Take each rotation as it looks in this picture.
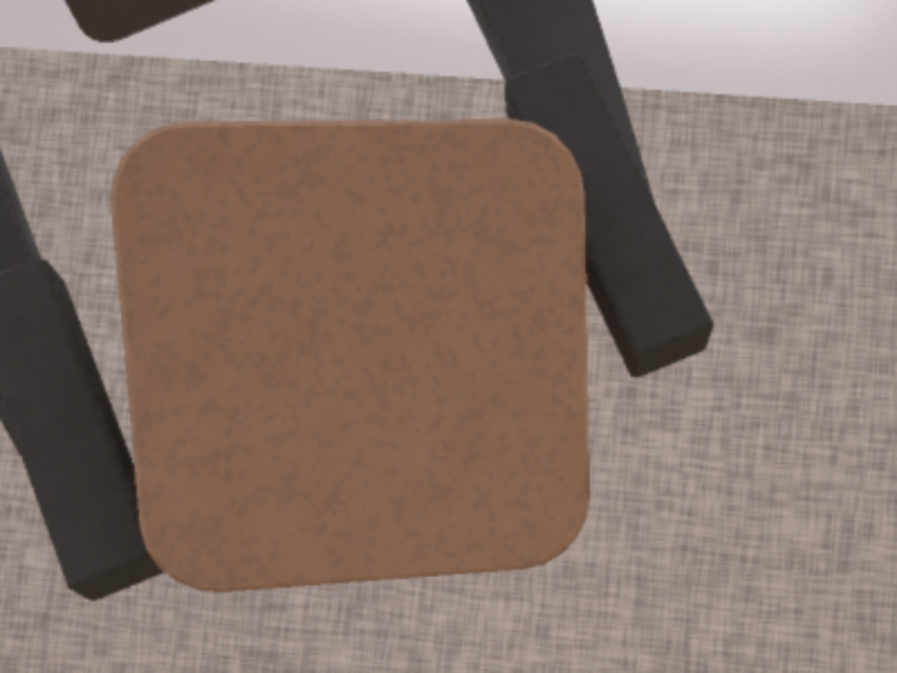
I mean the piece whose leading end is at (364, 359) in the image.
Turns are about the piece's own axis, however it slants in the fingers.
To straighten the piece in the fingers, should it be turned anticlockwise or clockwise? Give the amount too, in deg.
19 degrees anticlockwise

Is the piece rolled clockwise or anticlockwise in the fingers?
clockwise
